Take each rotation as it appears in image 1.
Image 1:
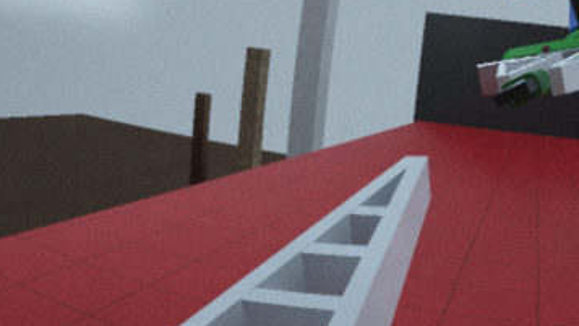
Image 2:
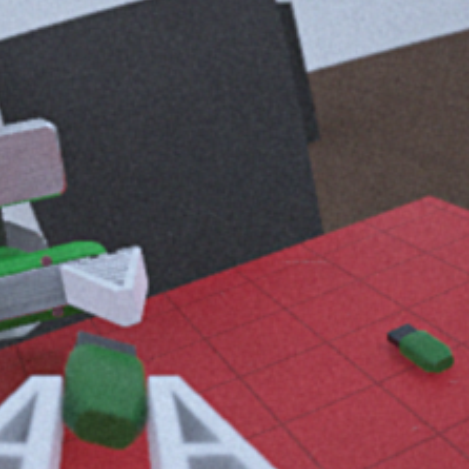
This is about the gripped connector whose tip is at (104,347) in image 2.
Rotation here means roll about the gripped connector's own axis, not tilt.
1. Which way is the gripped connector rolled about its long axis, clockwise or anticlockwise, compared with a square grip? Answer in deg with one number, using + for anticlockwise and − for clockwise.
16.3
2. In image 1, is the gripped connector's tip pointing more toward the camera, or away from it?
toward
